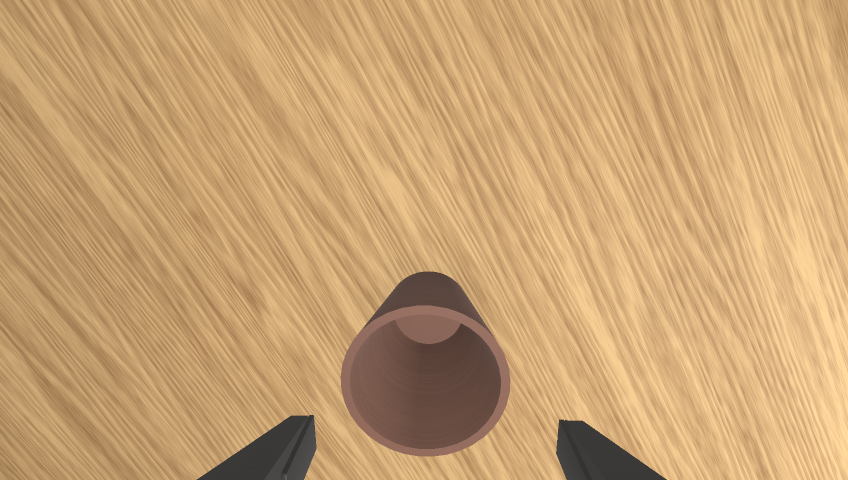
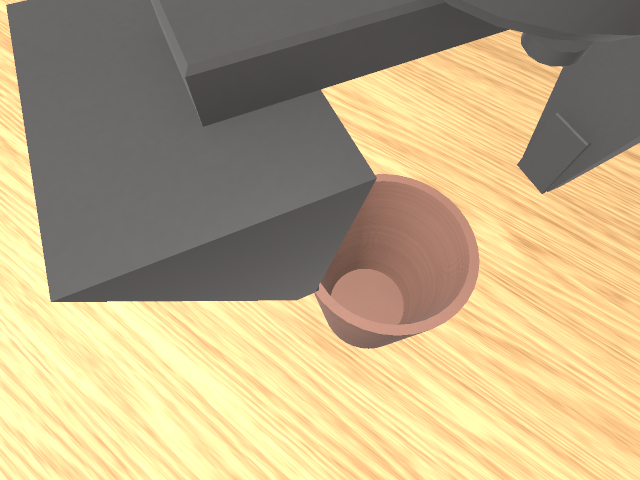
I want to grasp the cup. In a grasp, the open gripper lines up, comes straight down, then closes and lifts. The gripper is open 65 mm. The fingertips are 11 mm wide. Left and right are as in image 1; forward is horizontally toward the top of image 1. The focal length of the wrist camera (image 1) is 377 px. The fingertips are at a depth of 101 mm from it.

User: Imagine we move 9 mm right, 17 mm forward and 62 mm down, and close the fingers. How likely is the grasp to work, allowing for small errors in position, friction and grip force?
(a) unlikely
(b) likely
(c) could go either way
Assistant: a
